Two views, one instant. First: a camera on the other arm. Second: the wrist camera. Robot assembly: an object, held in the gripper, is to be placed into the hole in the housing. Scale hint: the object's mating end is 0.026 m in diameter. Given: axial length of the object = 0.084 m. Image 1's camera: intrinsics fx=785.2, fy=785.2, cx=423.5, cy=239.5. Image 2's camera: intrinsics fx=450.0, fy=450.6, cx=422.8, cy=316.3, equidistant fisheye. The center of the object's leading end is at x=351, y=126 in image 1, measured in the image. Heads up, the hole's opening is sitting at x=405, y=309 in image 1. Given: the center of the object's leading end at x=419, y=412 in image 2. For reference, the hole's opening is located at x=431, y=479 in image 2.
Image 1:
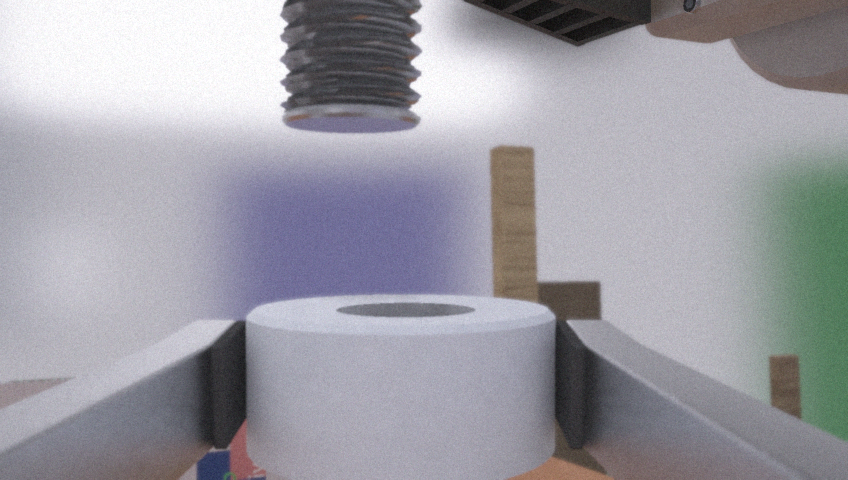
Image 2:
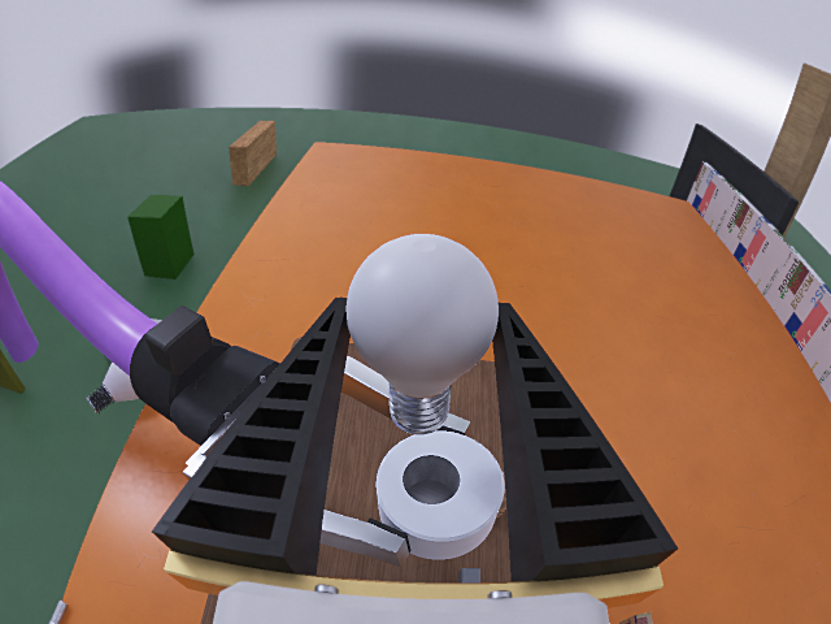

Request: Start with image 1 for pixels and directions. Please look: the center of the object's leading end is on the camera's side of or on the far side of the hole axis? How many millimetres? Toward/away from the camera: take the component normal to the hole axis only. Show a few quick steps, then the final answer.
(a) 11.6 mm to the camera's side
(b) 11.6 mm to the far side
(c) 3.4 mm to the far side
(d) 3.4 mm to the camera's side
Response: Image 1: leading end at x=351, y=126, hole at x=405, y=309
Image 2: leading end at x=419, y=412, hole at x=431, y=479
Let g be the gap along the axis, d the offset away from image 1's camera, and s the offset to the right in image 1
s ≈ -10.2 mm
In image 1 it looks 33.1 mm out along the axis: 0.99 g + 0.11 d = 33.1
In image 2 it looks -7.8 mm across the axis (right is positive): 0.95 d - 0.32 s = -7.8
Solving: g = 34.7 mm, d = -11.6 mm
Final answer: a

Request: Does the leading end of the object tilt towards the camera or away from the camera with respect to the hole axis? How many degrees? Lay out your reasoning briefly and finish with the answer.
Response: If it were straight, the object would be seen about 97° from end-on
It's seen about 97° from end-on
Its rear end leans 97 - 97 = 0°
Final answer: 0 deg
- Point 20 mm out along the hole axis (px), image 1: x=405, y=207
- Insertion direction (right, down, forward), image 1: [0.00, 1.00, 0.02]
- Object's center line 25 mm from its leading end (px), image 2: x=420, y=373
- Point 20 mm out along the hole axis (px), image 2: x=433, y=457
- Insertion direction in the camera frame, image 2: [-0.03, 0.76, 0.65]
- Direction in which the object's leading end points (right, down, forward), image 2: [-0.03, 0.76, 0.65]
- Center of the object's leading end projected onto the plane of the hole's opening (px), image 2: x=417, y=454
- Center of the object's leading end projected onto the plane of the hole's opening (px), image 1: x=351, y=316

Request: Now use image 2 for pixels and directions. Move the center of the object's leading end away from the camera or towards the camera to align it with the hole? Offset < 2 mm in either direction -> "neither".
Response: Towards

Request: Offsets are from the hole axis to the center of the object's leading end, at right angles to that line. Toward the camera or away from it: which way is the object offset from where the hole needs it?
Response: Away

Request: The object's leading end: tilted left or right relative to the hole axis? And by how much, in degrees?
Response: 0 deg
